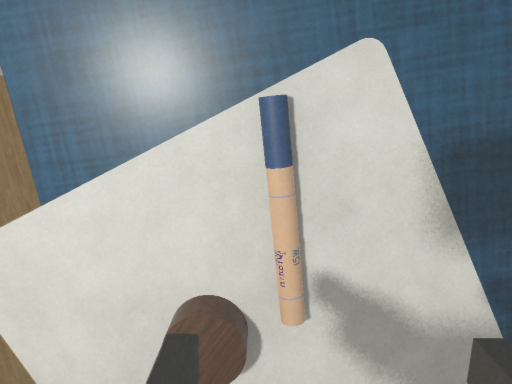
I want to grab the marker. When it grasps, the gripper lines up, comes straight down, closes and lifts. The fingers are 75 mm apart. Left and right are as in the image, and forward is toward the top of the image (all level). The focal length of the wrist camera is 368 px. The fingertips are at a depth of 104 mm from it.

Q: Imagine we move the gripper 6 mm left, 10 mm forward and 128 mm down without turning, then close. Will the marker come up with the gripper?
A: Yes.

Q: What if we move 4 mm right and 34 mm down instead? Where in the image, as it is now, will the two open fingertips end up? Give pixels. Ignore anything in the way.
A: (224, 293) and (426, 295)

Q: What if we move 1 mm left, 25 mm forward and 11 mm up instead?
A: (182, 289) and (498, 293)

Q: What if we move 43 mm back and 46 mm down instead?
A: (220, 369) and (395, 372)

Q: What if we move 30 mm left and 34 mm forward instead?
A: (81, 237) and (366, 241)

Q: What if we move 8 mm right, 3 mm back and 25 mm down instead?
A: (235, 312) and (450, 314)

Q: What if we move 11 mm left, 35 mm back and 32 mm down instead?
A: (189, 378) and (383, 382)

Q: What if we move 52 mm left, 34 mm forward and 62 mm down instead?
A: (99, 188) and (274, 190)
